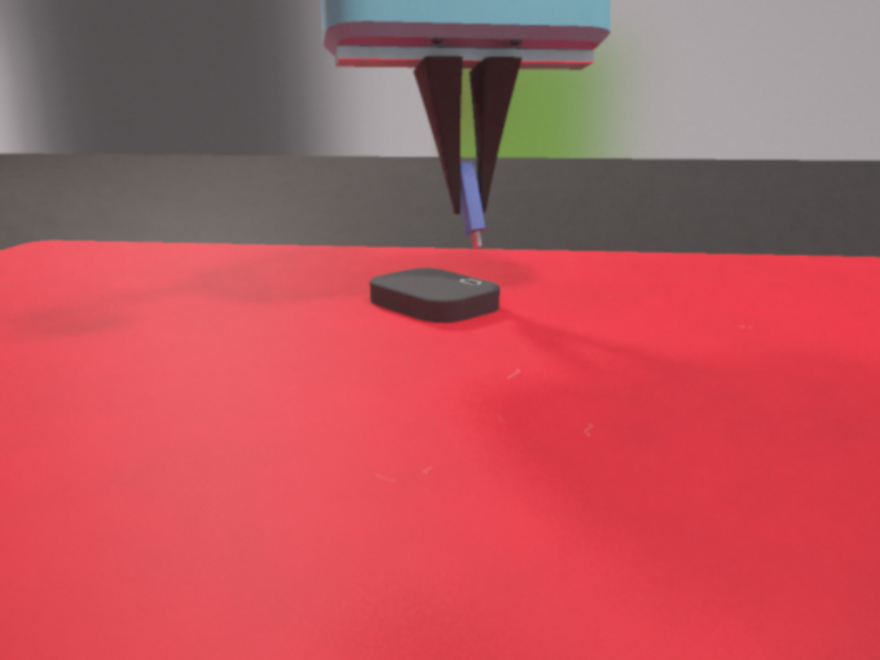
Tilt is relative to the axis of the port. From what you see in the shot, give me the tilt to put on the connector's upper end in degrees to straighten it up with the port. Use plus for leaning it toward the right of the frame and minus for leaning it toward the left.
10°
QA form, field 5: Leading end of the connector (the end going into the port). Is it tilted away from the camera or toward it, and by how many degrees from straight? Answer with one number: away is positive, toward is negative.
-17°
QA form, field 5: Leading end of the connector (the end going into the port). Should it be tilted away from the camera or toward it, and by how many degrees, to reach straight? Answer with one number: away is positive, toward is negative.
17°
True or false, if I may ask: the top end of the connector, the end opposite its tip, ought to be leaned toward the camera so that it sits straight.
True
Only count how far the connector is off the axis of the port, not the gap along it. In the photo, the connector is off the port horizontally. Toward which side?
The right side
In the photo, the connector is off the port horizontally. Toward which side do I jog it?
The left side
